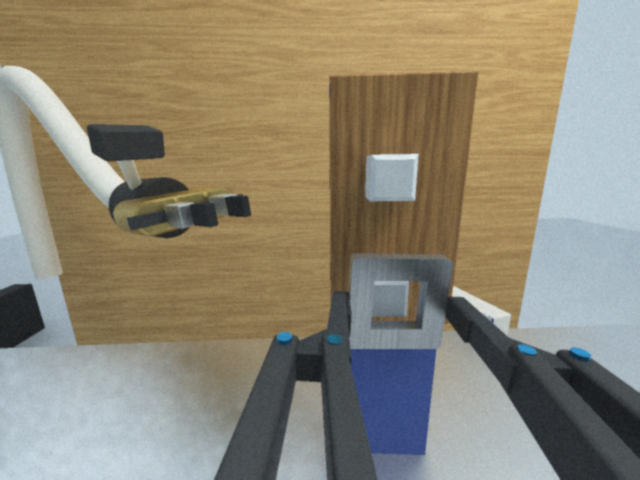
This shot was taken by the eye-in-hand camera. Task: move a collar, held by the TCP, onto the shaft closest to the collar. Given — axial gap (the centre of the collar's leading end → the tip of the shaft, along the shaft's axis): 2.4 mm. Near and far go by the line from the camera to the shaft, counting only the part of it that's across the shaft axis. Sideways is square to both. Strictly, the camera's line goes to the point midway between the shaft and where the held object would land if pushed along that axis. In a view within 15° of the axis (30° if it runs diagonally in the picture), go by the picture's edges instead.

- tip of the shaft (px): (388, 300)
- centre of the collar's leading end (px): (393, 298)
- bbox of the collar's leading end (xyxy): [345, 253, 445, 339]
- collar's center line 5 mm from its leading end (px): (397, 303)
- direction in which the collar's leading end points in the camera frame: [-0.04, -0.24, 0.97]
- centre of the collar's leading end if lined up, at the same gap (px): (389, 302)
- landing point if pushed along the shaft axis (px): (392, 296)
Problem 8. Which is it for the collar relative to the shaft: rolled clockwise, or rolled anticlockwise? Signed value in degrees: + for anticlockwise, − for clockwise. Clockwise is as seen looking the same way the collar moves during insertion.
-3
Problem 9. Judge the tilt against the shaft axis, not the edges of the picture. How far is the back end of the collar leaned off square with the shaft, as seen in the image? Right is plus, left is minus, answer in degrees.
5°
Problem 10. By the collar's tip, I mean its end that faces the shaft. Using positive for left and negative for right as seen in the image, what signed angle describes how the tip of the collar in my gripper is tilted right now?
5°
